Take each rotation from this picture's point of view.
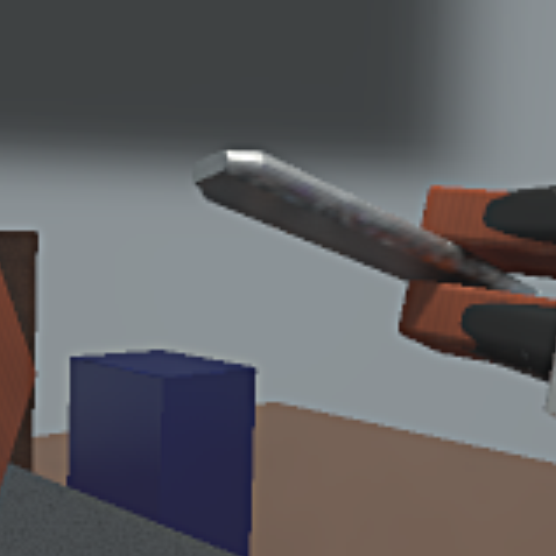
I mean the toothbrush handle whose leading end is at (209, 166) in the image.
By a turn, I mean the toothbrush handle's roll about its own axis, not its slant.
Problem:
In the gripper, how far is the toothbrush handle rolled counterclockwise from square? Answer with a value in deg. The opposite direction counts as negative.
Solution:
15.7

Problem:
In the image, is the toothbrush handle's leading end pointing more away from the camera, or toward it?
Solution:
toward

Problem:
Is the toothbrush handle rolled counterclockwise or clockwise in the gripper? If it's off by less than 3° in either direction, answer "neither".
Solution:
counterclockwise
